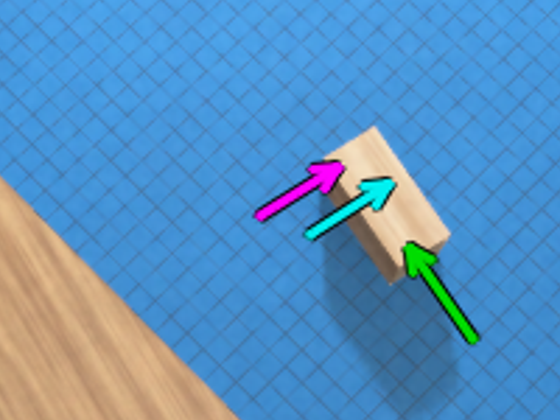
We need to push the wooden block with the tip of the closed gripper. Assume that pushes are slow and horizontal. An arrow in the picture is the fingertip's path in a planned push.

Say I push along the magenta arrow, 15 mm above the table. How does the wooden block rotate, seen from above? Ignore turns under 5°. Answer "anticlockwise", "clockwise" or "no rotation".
clockwise
